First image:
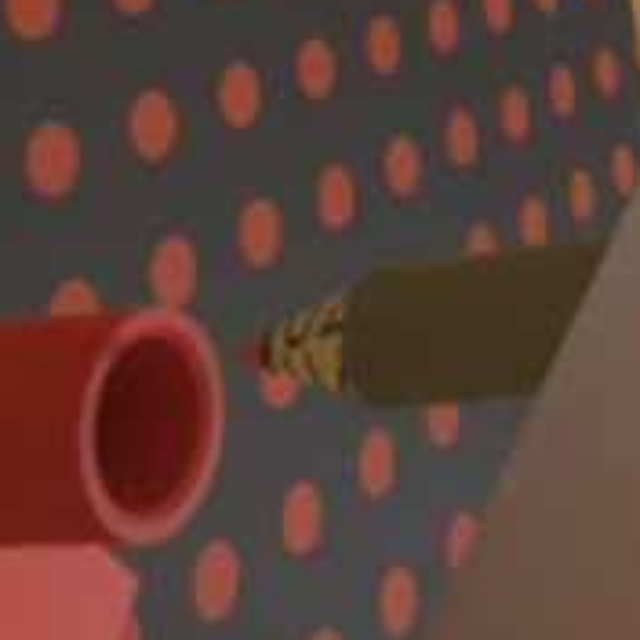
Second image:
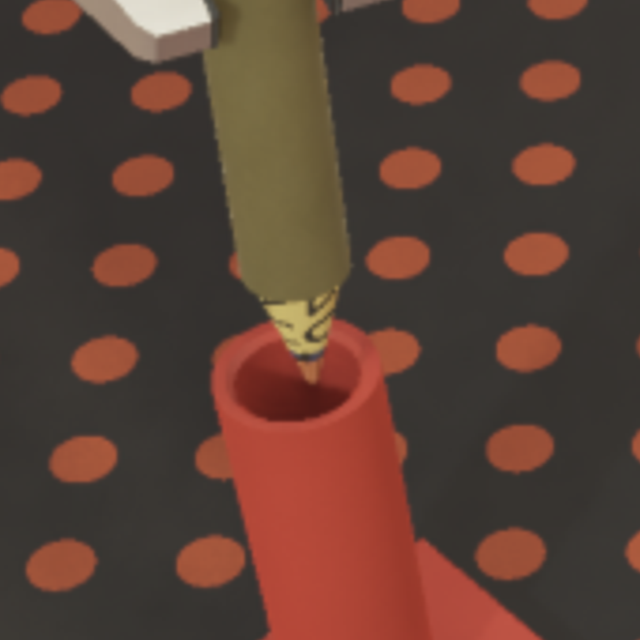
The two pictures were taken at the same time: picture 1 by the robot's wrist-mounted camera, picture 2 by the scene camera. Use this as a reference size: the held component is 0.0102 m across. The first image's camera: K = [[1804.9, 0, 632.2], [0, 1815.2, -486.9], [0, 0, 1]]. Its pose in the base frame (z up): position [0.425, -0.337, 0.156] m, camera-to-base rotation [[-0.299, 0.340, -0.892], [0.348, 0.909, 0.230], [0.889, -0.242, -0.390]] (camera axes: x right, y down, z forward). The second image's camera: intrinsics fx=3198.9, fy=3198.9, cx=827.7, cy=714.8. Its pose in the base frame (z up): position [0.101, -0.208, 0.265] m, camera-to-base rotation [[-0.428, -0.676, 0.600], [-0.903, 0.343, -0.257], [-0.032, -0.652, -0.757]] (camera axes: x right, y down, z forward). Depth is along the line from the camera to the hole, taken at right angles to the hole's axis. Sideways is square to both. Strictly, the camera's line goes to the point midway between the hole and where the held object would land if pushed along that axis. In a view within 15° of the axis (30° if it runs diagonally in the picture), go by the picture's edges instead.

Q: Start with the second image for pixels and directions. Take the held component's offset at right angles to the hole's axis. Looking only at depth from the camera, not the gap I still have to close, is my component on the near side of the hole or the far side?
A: It's on the near side.
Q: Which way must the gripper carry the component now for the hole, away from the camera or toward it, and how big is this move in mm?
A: Away from the camera, 6.1 mm.
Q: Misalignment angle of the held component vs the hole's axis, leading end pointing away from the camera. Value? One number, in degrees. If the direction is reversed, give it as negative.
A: 0
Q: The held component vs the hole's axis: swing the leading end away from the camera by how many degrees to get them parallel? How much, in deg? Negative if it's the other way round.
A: 0
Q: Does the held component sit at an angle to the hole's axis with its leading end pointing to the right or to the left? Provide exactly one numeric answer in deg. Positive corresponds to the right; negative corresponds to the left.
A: -2
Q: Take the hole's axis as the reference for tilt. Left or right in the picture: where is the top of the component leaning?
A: Right
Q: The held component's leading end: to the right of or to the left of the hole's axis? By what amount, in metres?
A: 0.0014 m right
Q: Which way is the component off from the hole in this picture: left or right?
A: right
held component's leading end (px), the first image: (237, 355)
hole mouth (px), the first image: (155, 422)
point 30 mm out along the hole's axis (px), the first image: (482, 402)
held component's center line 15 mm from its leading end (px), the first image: (390, 336)
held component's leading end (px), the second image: (312, 379)
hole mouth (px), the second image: (296, 372)
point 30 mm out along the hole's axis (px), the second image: (244, 131)
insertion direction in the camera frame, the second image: [0.03, 0.65, 0.76]
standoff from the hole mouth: 0.0043 m
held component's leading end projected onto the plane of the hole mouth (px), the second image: (319, 411)
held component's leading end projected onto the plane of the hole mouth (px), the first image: (195, 359)
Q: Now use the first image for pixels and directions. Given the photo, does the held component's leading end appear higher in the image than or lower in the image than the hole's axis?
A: higher
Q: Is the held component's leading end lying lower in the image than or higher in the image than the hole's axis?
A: higher
